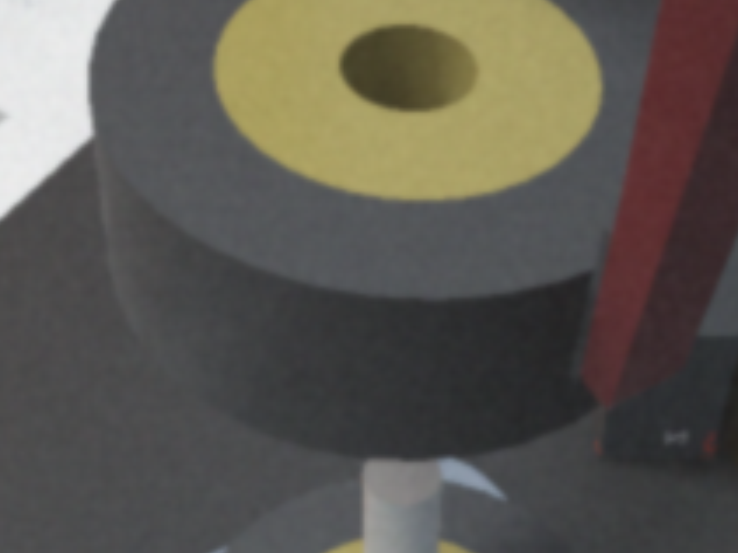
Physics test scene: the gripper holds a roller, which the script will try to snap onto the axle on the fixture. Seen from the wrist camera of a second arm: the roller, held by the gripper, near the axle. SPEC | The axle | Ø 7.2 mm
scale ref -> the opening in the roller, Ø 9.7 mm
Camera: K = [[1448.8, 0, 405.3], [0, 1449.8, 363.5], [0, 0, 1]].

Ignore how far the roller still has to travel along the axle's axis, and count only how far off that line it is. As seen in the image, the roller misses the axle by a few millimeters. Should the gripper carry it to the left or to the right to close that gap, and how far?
To the right, 1 mm
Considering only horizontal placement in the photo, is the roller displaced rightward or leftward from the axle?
It's displaced leftward.
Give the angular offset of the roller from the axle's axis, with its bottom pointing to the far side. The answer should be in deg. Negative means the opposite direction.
5
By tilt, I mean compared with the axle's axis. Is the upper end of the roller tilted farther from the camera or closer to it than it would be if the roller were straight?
closer
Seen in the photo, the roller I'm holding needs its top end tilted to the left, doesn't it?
Yes
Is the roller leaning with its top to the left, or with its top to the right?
Top to the right
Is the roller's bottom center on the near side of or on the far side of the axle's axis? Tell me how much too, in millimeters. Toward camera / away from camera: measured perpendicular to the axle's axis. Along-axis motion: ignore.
1 mm to the far side
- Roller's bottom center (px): (395, 242)
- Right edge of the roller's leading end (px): (673, 255)
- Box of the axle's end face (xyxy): [362, 445, 442, 504]
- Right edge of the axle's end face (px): (442, 474)
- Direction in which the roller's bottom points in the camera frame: [-0.06, 0.65, 0.76]
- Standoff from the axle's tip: 26 mm
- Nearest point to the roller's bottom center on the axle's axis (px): (406, 252)
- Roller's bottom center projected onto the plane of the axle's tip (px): (393, 464)
